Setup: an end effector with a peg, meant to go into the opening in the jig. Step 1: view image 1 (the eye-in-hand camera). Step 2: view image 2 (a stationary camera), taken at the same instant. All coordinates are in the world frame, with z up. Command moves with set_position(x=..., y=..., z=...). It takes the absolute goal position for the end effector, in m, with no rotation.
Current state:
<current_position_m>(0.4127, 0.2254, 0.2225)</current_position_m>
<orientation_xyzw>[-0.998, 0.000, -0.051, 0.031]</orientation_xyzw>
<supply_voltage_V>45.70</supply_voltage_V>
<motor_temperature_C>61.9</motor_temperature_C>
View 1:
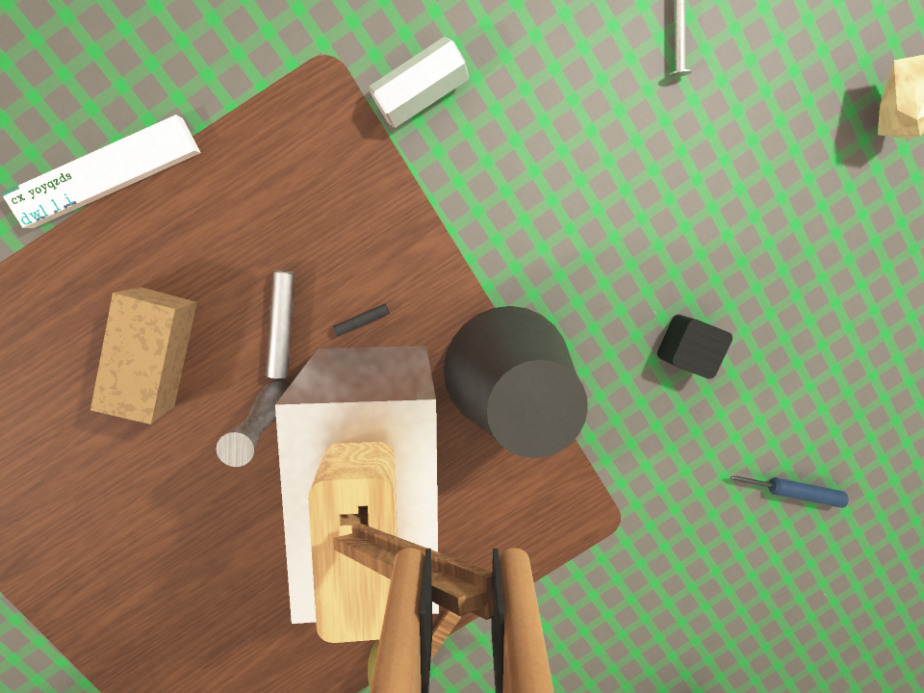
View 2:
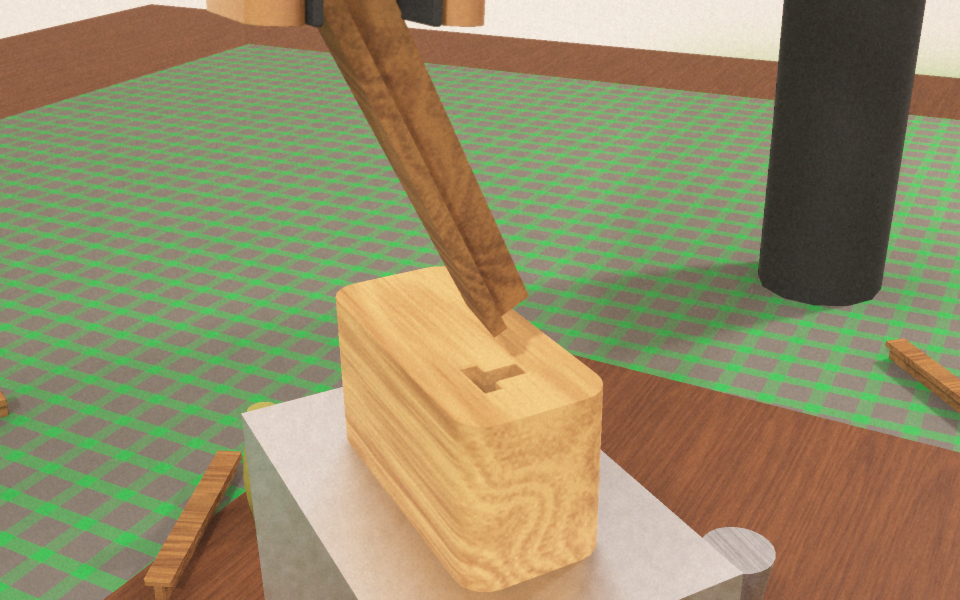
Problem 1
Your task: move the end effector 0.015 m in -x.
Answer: set_position(x=0.3977, y=0.2254, z=0.2225)

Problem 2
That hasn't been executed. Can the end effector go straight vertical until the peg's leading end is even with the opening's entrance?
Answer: set_position(x=0.4127, y=0.2254, z=0.2092)
